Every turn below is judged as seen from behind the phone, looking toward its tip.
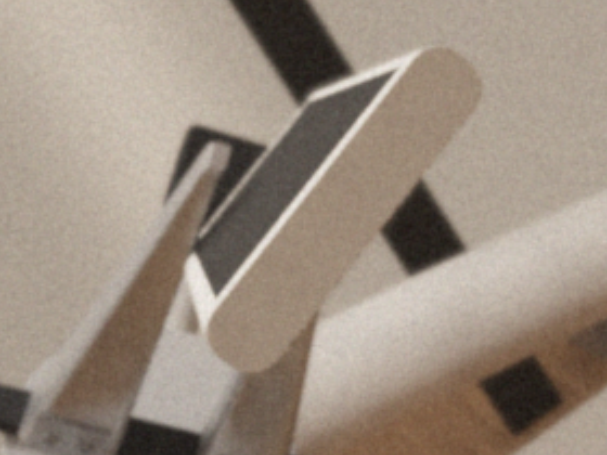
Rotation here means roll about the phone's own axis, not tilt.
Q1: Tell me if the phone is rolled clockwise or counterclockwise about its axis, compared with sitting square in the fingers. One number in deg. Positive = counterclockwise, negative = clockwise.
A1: +21.0

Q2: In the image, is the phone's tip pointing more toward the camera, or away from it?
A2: Toward

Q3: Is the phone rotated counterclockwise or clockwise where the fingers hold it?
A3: Counterclockwise
